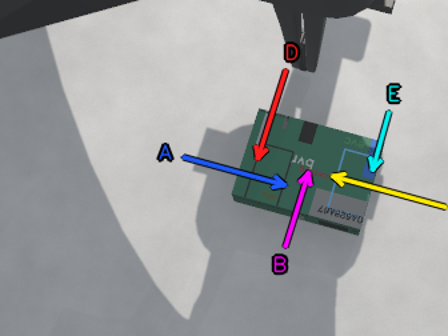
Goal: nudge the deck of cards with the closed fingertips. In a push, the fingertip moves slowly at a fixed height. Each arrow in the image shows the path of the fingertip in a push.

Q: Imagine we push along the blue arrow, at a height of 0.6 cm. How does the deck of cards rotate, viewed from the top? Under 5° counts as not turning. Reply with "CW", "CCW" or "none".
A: CCW
